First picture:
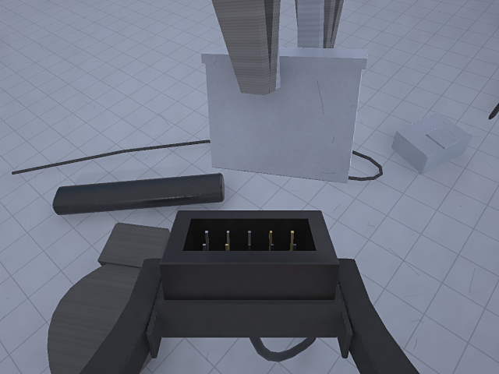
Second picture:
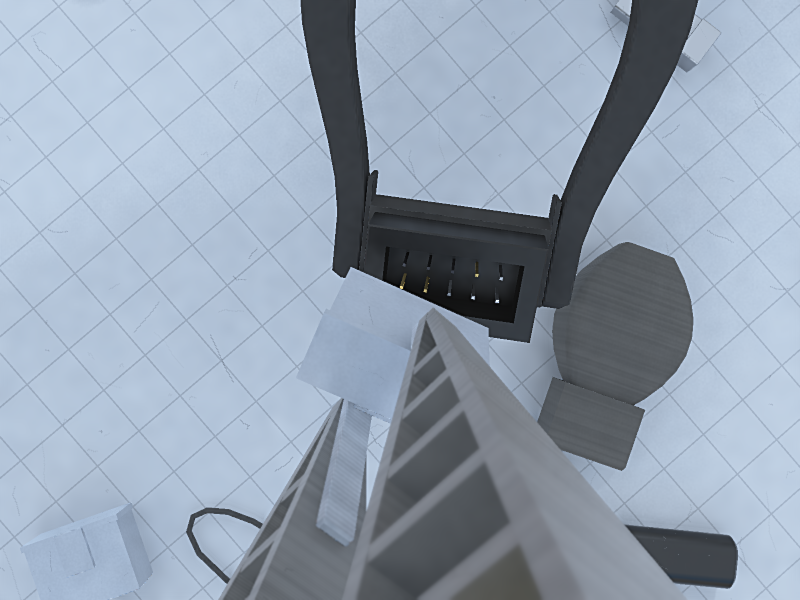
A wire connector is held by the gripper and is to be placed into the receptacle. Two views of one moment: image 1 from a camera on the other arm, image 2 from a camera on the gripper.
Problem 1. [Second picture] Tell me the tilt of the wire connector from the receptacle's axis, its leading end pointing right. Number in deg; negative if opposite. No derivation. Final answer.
-1

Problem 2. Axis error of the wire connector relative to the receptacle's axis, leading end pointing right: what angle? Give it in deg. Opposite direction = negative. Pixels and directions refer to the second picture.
-1

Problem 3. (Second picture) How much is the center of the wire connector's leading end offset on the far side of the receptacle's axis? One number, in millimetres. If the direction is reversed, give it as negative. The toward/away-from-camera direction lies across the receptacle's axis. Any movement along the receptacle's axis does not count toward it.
4

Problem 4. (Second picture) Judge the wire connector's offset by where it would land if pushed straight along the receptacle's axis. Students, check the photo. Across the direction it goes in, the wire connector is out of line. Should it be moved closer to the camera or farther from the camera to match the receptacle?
Closer

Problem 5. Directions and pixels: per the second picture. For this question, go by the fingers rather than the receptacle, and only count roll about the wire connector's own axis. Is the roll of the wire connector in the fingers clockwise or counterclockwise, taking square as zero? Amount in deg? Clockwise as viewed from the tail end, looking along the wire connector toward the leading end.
18 degrees counterclockwise

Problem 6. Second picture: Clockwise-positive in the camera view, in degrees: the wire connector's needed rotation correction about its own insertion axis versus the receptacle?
-17°

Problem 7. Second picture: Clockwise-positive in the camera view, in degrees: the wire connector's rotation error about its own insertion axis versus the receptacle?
17°

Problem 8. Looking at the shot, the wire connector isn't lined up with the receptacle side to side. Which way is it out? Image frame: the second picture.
Left

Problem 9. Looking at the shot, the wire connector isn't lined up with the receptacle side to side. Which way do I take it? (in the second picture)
Right
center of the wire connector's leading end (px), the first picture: x=282, y=163
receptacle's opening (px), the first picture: x=249, y=233
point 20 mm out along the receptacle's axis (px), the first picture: x=249, y=165
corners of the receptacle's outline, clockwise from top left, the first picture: x=191, y=218, x=307, y=218, x=316, y=250, x=182, y=250
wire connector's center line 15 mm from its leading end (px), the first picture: x=284, y=105
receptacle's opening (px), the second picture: x=450, y=285
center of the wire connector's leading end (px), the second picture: x=406, y=324
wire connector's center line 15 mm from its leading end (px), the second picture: x=400, y=354
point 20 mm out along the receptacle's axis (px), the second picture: x=446, y=317
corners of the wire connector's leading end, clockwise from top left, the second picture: x=351, y=266, x=488, y=327, x=459, y=379, x=327, y=321
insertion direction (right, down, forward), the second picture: [0.11, -0.37, 0.92]
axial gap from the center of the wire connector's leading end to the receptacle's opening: 19 mm
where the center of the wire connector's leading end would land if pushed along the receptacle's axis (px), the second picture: x=414, y=293
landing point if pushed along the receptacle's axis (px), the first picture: x=280, y=226

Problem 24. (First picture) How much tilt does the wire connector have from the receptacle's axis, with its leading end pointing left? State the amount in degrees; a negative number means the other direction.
-1

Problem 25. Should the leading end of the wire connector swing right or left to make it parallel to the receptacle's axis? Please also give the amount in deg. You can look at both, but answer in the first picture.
1 degree left

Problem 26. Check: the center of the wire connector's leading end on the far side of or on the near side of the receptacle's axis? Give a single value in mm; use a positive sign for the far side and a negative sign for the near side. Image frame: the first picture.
4

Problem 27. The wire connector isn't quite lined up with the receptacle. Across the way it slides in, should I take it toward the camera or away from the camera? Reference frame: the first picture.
toward
